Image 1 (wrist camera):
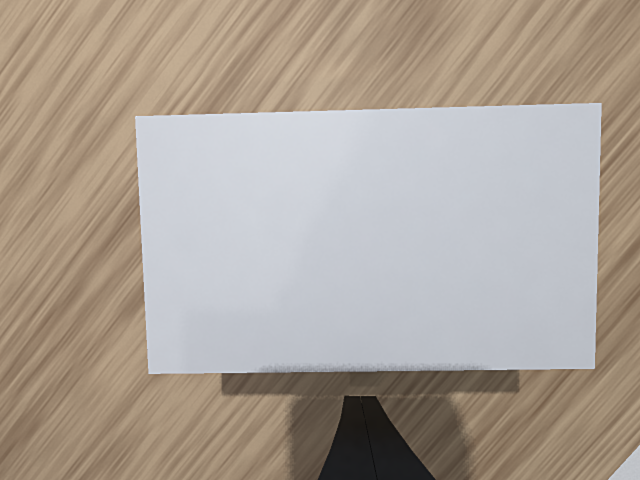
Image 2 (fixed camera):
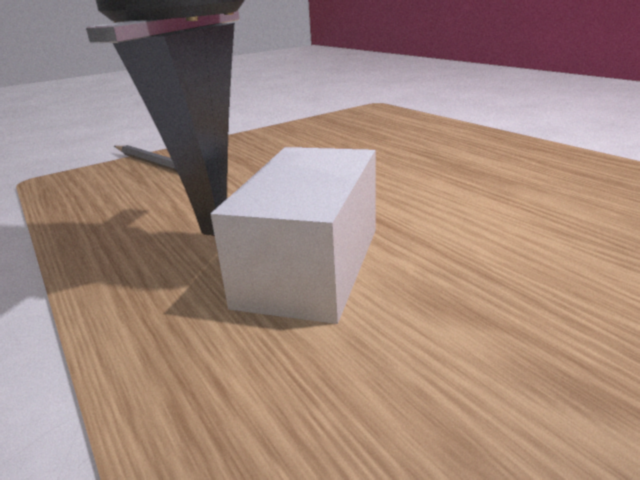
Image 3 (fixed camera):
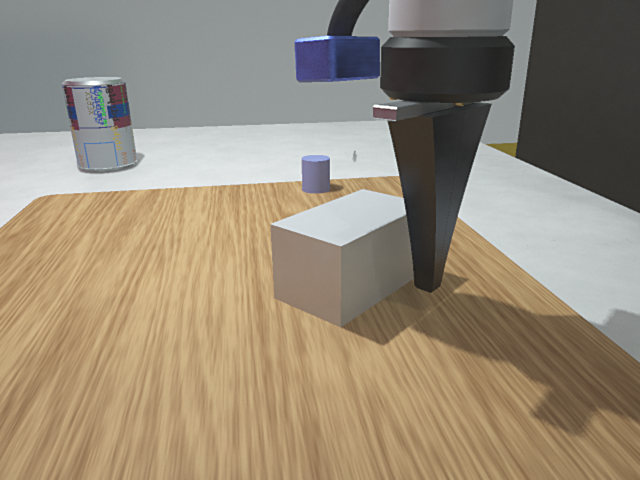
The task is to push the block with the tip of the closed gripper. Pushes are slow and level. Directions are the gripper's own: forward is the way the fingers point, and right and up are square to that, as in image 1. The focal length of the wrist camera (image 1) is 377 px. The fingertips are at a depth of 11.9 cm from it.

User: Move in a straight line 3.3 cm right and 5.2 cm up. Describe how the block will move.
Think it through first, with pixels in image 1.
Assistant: The push goes from (359, 412) to (469, 247).
In image 1, it goes mostly up.
The center of mass is at (357, 236).
The push's line passes right of the center of mass.
Pushing up, right of the center of mass, turns it counterclockwise.
Answer: It slides, and turns counterclockwise by about 30° (seen from above).
